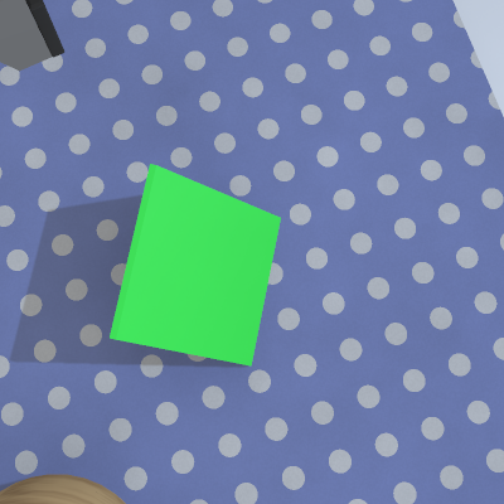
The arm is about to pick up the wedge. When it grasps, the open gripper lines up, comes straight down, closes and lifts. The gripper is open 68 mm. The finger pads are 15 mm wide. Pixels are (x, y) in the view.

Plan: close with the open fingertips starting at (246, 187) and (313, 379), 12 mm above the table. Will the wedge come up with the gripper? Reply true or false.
false
